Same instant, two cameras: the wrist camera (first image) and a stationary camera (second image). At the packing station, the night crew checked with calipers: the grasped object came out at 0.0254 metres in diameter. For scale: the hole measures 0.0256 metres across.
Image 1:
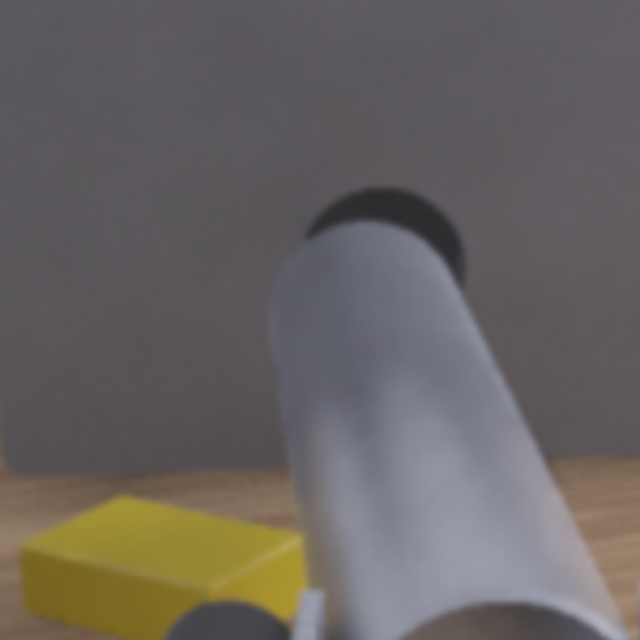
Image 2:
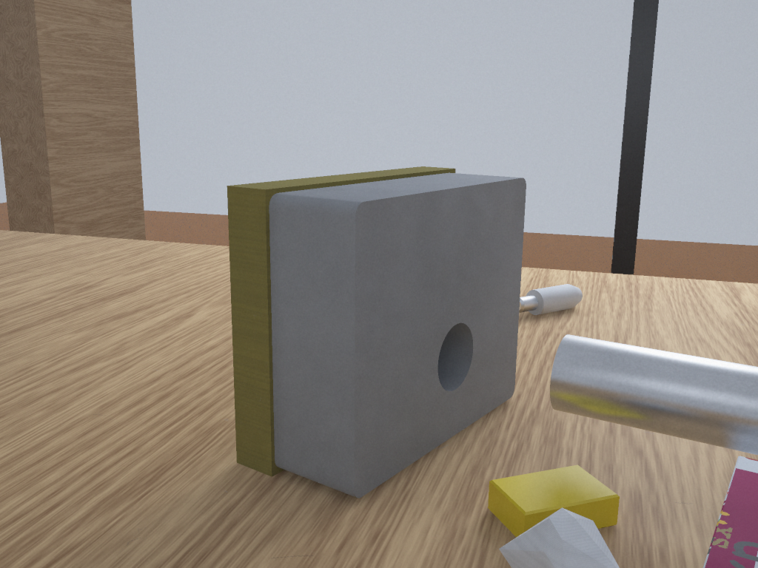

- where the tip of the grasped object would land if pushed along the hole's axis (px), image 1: [366, 243]
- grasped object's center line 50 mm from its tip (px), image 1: [401, 435]
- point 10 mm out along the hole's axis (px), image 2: [480, 362]
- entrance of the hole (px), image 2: [456, 357]
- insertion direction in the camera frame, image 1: [0.02, -0.27, 0.96]
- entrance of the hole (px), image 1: [382, 269]
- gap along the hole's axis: 41.8 mm

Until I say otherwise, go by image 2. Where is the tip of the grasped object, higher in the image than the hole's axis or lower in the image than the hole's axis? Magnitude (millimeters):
higher, 3.1 mm

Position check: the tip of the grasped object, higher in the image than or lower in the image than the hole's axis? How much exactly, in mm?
higher, 3.1 mm
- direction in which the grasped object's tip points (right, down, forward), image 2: [-0.86, -0.14, 0.49]
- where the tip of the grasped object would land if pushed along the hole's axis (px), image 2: [453, 347]

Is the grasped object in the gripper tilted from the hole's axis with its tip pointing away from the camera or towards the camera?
towards

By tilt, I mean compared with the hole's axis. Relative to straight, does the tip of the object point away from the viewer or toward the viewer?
toward
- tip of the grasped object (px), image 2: [562, 372]
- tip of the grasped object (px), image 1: [363, 315]
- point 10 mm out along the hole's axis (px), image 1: [381, 285]

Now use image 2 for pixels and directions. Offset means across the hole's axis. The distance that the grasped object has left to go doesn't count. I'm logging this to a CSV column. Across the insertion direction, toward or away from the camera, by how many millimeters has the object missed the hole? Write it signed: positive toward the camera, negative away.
3.5

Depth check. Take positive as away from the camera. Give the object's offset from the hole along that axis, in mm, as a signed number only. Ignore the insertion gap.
-3.5
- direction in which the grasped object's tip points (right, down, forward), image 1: [-0.07, -0.28, 0.96]
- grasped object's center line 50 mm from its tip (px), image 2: [726, 404]
